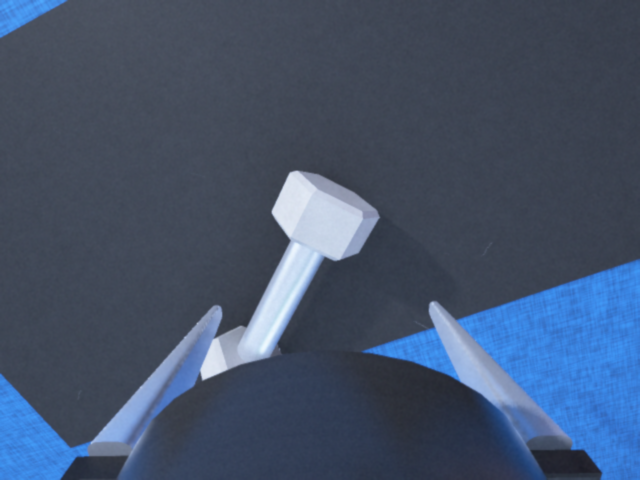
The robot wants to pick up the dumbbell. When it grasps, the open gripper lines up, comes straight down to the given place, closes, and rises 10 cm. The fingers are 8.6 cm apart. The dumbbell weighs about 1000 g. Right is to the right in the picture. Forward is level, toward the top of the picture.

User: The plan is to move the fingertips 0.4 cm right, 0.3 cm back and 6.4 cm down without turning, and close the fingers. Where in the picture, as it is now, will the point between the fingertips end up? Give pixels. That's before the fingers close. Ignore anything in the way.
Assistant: (331, 254)

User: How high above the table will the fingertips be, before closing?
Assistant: 4.1 cm

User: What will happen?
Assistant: It slips out of the fingers as they lift.

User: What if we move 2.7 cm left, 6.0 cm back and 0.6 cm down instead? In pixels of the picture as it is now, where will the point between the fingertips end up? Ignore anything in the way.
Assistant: (269, 406)

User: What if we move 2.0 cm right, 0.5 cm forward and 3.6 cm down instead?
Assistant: (364, 261)
